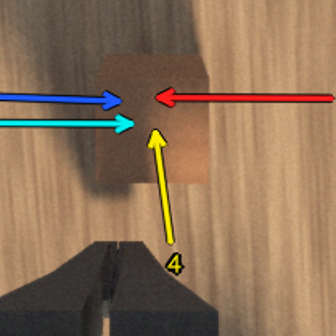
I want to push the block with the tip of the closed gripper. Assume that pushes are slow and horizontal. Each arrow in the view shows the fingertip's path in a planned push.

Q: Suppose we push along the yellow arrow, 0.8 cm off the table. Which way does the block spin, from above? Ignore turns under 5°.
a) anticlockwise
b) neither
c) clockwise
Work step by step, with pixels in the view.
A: The push goes from (170, 241) to (155, 132).
In the view, it goes mostly up.
The center of mass is at (153, 113). Projected to the push's height, it's at (153, 107).
The push's line passes through the center of mass.
Pushing up, through the center of mass, slides it with almost no turn.
Answer: b
